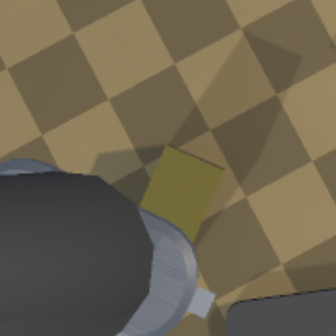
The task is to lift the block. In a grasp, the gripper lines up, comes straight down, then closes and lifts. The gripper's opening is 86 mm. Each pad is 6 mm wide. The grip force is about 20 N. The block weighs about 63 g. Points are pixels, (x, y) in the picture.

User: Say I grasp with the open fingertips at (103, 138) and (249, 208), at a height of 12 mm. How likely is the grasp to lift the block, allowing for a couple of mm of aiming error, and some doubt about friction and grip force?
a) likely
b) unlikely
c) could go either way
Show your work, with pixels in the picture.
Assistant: Way in: clear.
The fingers overlap it by 24 mm from their tips.
Width at the pads: 33 mm
Once gripped, the pads press on it about 5° from head-on.
Weight: about 63 g
Center of mass: (173, 208), 17 mm horizontally from the middle of where it's gripped
The pads can hold that.
Answer: a
